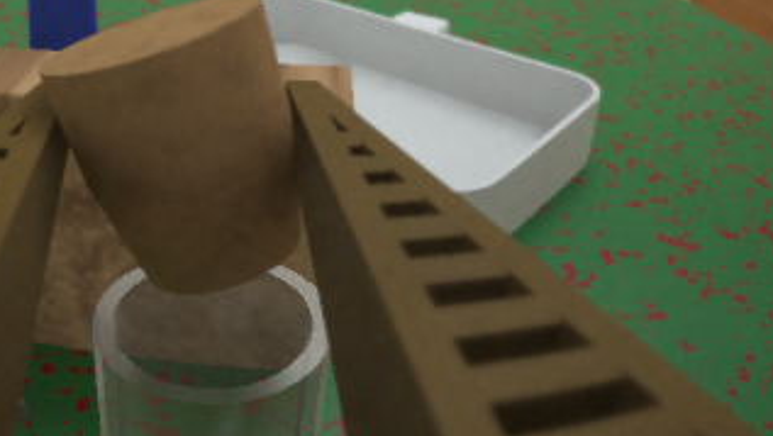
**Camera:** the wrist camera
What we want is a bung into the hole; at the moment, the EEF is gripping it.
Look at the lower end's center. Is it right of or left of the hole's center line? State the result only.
Right

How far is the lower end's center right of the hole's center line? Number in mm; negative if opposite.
+1.3
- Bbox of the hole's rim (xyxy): [112, 262, 312, 388]

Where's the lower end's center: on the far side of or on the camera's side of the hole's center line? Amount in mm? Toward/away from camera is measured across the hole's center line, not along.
Camera's side, 0.2 mm
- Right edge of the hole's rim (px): (312, 319)

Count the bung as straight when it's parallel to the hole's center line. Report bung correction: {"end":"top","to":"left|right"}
{"end":"top","to":"right"}

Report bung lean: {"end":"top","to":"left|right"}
{"end":"top","to":"left"}
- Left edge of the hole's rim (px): (113, 316)
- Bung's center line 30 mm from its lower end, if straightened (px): (228, 41)
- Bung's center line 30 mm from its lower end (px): (152, 41)
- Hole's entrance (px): (212, 319)
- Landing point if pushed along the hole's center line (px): (222, 321)

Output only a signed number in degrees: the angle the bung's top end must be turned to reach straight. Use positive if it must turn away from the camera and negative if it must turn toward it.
-9

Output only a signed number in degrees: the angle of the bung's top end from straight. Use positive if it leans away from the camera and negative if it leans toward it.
9
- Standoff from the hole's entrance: 12.4 mm
